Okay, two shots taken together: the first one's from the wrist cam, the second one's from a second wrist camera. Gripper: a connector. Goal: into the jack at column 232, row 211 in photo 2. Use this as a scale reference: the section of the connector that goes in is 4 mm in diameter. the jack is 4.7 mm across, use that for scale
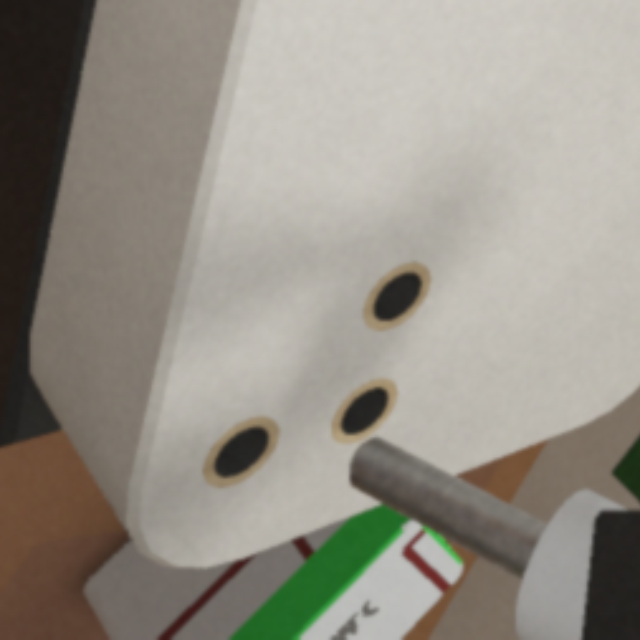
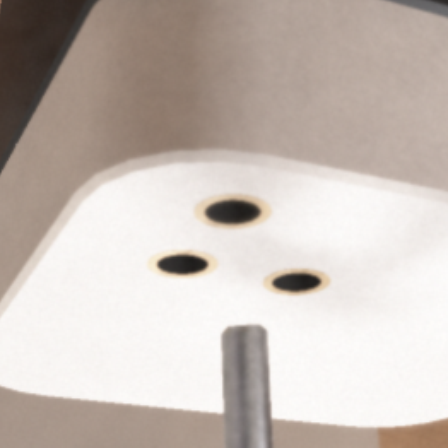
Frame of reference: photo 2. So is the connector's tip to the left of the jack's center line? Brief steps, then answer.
Tip at (244, 325), jack at (232, 211)
Gap along the axis ≈ 7.4 mm
Pushed straight in, it lands at (243, 243)
Its miss has a component of 11.0 px right
Scale that way ≈ 11.72 px/mm
Offset = 11.0 / 11.72 = 0.9 mm
So: no
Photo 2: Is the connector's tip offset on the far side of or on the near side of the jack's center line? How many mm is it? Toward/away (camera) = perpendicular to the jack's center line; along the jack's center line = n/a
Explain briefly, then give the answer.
Photo 2: tip at (244, 325), jack at (232, 211)
Photo 1: tip at (360, 459), jack at (241, 451)
Let g be the gap along the axis, d the offset away from photo 2's camera, and s the offset to the right in photo 2
s ≈ 0.9 mm
In photo 2 it looks 9.4 mm out along the axis: 0.9 g + 0.44 d = 9.4
In photo 1 it looks 6.4 mm across the axis (right is positive): 0.98 d + 0.21 s = 6.4
Solving: g = 7.3 mm, d = 6.3 mm
So: 6.3 mm to the far side
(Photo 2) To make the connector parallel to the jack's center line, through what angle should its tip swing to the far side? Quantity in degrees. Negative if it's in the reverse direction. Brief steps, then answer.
If it were straight, the connector would be seen about 70° from end-on
It's seen about 88° from end-on
Its tail end leans 88 - 70 = 18° to the far side, so its tip points to the near side
So: 18
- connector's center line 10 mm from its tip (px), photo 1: (466, 515)
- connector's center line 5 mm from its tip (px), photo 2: (246, 387)
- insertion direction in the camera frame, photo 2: [-0.04, -0.82, 0.57]
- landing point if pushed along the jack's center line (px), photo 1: (311, 397)
